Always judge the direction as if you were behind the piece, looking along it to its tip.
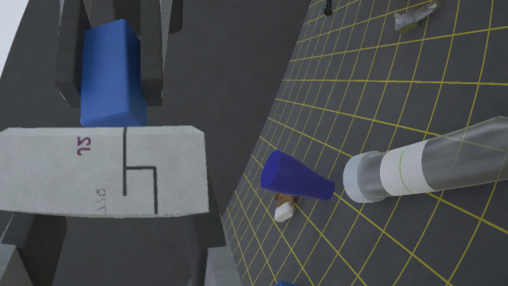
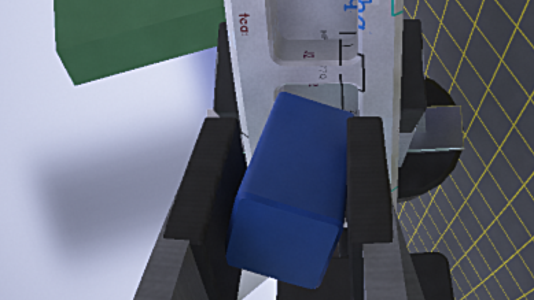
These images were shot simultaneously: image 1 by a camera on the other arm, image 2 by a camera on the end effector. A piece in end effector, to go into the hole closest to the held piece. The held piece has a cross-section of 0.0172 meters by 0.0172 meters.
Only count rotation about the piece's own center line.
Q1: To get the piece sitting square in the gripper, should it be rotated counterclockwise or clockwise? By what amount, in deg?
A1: counterclockwise, 18.5 deg
